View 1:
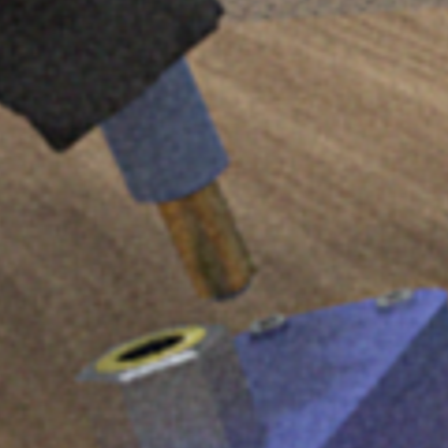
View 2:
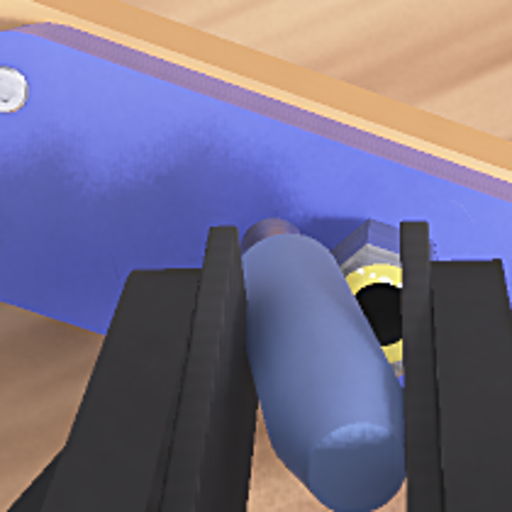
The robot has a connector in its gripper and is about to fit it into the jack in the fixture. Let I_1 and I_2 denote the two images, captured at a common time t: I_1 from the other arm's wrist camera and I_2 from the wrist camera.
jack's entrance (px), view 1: (150, 349)
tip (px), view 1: (230, 289)
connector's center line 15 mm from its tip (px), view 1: (161, 135)
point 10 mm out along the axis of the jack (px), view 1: (110, 233)
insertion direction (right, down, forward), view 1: [0.26, 0.93, 0.25]
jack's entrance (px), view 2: (380, 314)
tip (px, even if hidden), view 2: (271, 246)
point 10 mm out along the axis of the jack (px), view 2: (379, 348)
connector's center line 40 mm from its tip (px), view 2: (347, 441)
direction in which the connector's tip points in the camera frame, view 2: [-0.24, -0.30, 0.92]
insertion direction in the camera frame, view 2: [-0.04, -0.24, 0.97]
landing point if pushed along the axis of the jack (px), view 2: (272, 244)
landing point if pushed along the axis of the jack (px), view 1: (233, 299)

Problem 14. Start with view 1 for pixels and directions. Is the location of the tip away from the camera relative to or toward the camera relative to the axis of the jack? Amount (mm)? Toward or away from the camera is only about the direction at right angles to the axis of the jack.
away, 8.3 mm

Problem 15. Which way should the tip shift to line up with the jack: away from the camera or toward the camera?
toward

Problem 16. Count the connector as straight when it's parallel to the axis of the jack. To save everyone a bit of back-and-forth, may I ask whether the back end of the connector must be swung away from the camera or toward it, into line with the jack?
Away

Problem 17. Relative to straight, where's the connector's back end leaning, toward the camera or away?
It's leaning toward the camera.

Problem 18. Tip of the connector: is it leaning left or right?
Right.

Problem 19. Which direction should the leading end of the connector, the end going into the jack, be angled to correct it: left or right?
left

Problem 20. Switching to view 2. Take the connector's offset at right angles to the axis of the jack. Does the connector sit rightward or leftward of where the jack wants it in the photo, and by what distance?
Leftward, 9.3 mm

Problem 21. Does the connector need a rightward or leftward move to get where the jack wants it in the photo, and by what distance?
Rightward, 9.3 mm

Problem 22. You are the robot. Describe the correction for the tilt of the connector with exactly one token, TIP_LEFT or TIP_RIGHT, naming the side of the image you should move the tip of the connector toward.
TIP_RIGHT

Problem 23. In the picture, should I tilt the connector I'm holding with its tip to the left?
No
